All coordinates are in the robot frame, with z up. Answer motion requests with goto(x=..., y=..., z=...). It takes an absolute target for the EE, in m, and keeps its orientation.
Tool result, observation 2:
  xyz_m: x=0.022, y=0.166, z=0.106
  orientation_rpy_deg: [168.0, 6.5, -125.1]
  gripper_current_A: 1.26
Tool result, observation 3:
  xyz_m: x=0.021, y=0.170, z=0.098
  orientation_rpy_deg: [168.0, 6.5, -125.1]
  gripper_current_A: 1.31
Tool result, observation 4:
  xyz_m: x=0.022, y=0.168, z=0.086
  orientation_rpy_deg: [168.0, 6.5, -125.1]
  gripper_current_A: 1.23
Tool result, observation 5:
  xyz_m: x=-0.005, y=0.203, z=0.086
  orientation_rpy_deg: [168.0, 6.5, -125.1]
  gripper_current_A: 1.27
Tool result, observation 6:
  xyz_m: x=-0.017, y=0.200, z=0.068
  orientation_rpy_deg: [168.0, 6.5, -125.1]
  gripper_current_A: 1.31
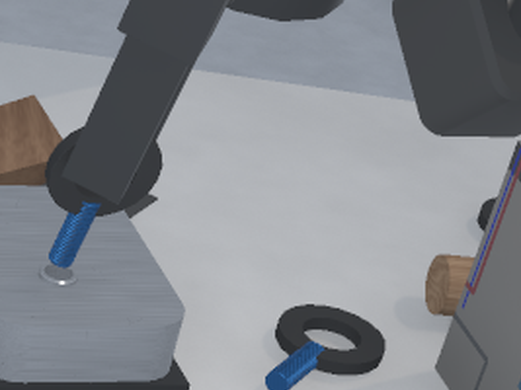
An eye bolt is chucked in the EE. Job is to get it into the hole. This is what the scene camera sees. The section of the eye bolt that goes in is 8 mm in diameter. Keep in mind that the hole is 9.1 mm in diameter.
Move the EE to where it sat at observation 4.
goto(x=0.022, y=0.168, z=0.086)
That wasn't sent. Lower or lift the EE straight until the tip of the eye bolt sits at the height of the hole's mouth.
goto(x=-0.017, y=0.200, z=0.064)
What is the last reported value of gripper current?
1.31 A
